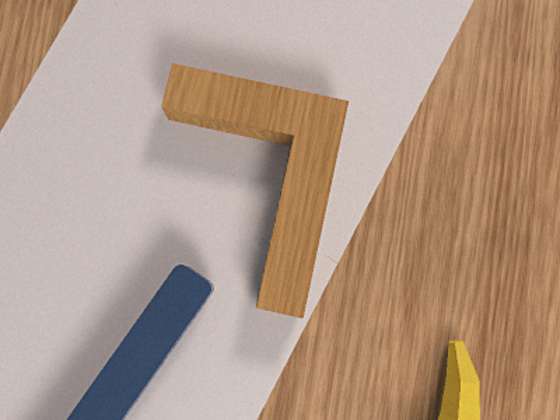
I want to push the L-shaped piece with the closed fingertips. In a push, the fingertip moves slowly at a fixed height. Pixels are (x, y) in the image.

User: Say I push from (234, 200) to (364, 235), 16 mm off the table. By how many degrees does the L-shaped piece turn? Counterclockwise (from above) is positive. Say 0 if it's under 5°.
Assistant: 33
